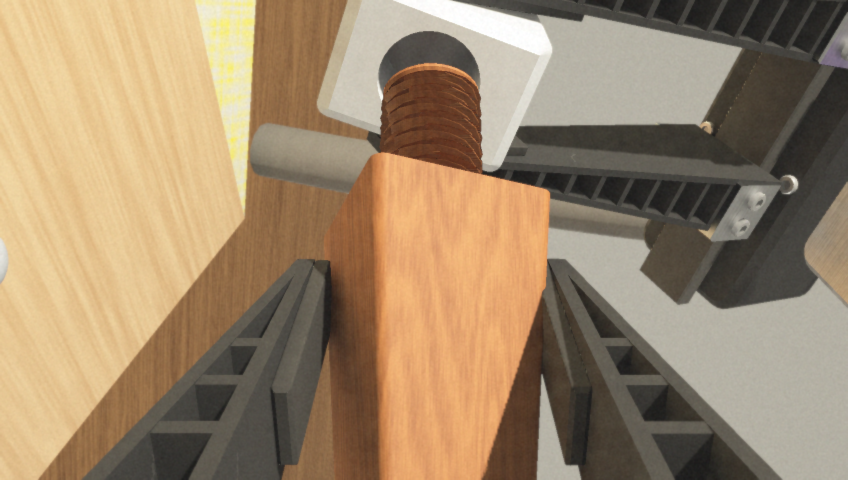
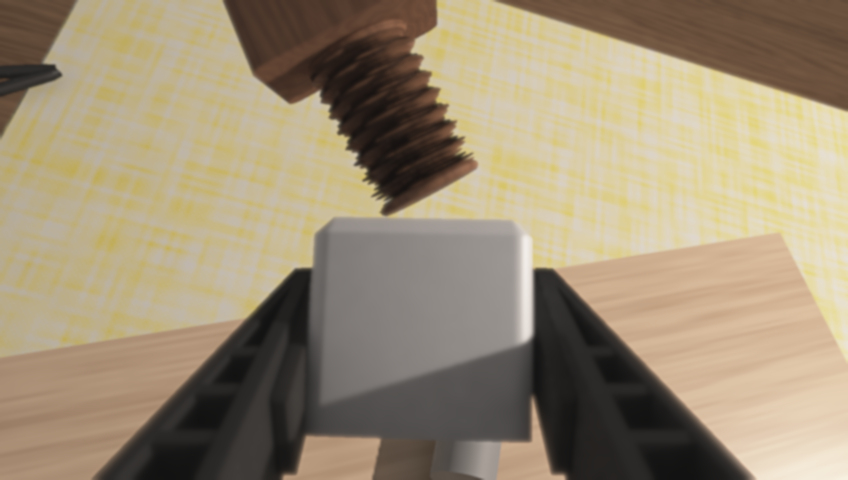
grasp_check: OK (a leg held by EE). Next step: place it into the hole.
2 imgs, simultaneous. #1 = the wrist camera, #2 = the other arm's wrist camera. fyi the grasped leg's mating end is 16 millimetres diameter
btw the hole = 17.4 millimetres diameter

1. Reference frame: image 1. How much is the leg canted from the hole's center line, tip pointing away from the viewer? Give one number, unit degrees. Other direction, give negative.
-31
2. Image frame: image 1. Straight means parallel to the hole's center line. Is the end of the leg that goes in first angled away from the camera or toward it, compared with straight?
toward
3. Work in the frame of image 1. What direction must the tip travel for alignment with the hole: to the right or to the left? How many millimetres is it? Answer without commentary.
Left, 0.5 mm
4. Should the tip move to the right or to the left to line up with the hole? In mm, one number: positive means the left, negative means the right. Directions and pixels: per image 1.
0.5
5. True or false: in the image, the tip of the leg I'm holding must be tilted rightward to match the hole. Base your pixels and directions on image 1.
True
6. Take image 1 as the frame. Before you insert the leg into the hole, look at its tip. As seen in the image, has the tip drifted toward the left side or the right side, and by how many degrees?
The left side, 2 degrees
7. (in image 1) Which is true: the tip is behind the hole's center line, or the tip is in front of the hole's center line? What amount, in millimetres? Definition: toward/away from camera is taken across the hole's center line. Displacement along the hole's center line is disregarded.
In front, 0.4 mm
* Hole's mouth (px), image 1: (428, 82)
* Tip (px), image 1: (431, 94)
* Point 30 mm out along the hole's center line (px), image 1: (424, 153)
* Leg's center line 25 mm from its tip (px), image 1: (431, 230)
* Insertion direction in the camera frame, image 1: [0.02, -0.50, 0.87]
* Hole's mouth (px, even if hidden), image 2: (426, 242)
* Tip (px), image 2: (431, 192)
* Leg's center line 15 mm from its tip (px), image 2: (381, 97)
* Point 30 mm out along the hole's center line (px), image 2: (431, 41)
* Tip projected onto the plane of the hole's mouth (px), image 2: (430, 242)
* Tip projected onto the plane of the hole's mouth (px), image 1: (431, 80)
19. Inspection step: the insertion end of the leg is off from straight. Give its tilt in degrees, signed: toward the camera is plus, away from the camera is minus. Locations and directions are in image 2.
-11°
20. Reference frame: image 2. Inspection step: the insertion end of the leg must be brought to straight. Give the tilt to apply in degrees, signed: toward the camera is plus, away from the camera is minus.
11°
